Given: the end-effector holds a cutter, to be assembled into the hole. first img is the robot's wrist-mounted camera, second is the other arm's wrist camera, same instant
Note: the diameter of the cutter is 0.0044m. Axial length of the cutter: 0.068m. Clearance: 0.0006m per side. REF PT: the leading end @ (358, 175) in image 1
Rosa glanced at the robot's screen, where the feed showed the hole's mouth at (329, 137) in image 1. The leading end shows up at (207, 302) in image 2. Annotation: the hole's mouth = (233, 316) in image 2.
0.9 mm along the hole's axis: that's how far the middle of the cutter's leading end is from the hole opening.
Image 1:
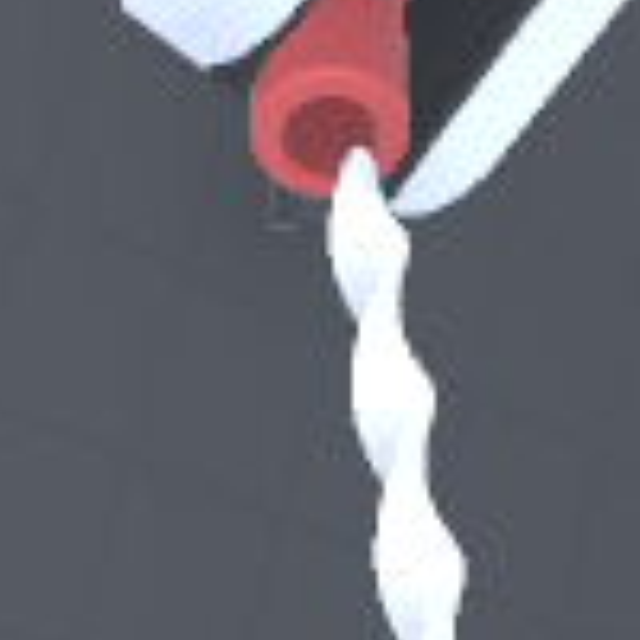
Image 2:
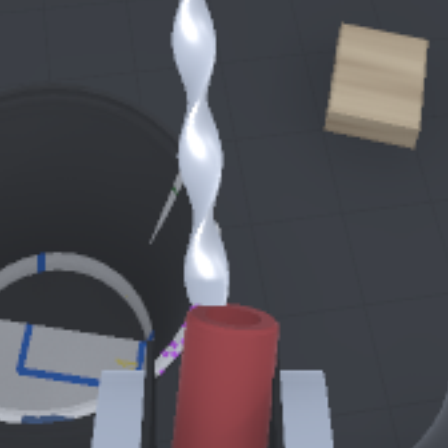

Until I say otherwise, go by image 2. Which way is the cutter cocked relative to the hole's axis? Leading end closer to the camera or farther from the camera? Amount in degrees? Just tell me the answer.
1° closer

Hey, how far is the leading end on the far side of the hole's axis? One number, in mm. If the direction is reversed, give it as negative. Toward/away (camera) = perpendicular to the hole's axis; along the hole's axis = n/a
0
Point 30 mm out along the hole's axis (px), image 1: (334, 501)
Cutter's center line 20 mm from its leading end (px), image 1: (401, 446)
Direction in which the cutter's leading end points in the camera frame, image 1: [-0.15, -0.56, 0.82]
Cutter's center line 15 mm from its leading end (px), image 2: (199, 142)
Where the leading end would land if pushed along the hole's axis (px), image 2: (206, 312)
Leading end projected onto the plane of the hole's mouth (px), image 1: (358, 165)
